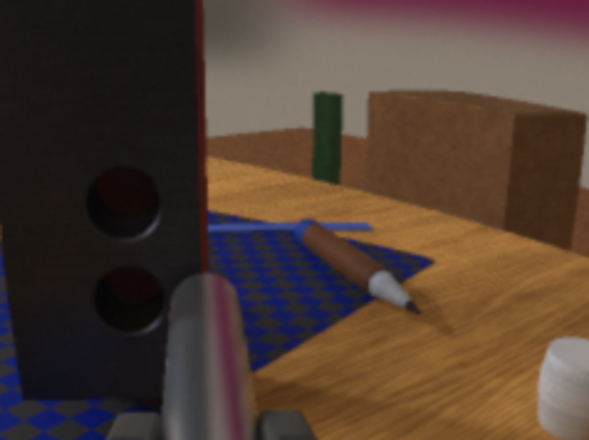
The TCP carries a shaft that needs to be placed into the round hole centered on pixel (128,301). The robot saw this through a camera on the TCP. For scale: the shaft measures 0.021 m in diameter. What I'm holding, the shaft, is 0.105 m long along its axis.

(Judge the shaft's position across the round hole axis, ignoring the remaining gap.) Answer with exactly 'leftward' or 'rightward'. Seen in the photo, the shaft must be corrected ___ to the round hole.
leftward
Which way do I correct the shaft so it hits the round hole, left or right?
left
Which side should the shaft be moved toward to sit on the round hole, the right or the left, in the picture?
left
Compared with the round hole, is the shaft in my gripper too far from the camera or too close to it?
It's too close to the camera.
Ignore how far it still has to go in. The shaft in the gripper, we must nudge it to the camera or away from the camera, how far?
Away from the camera, 2.8 mm.
